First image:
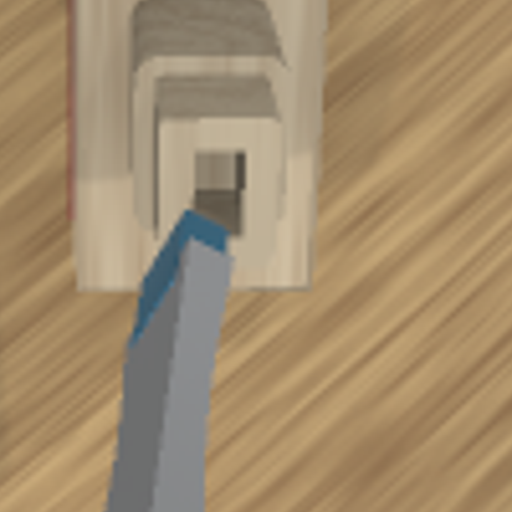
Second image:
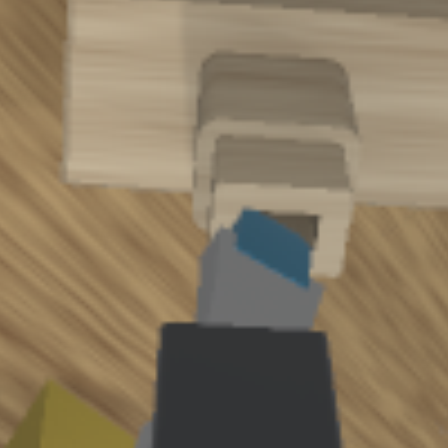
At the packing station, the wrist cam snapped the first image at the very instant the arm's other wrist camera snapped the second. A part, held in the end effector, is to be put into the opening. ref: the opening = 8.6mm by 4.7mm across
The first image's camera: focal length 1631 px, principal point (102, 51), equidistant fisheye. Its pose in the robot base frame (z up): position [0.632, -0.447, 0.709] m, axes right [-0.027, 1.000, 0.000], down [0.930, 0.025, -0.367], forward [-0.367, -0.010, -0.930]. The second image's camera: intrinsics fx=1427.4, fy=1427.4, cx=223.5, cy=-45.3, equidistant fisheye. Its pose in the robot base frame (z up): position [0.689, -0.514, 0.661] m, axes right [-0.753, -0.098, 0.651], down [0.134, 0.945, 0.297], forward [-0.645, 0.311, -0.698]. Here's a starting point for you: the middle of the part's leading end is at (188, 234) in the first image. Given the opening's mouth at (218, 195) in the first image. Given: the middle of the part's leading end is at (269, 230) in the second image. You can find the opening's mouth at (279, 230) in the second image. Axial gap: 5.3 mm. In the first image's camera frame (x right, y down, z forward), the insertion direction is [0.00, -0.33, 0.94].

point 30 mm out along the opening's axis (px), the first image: (244, 359)
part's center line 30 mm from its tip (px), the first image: (158, 448)
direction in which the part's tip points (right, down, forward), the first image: [0.12, -0.43, 0.90]
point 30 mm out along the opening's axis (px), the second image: (290, 393)
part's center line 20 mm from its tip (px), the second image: (254, 314)
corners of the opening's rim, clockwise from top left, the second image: (242, 209), (320, 214), (315, 251), (238, 246)
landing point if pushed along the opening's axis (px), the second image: (268, 206)
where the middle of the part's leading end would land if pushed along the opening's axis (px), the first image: (185, 209)
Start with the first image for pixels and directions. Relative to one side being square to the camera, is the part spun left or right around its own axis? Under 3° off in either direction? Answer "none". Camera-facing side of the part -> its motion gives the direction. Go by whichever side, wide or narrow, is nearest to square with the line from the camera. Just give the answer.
right
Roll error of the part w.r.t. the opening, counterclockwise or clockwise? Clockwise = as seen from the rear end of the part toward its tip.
clockwise
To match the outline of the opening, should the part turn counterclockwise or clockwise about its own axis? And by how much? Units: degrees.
counterclockwise, 26°
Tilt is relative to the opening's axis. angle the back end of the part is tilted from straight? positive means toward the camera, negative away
-5°
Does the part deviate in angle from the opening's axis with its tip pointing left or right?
right
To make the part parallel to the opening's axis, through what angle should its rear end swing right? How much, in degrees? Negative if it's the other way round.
8
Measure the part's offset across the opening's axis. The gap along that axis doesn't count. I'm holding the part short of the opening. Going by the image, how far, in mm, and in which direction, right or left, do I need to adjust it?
3 mm, right
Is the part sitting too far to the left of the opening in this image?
Yes
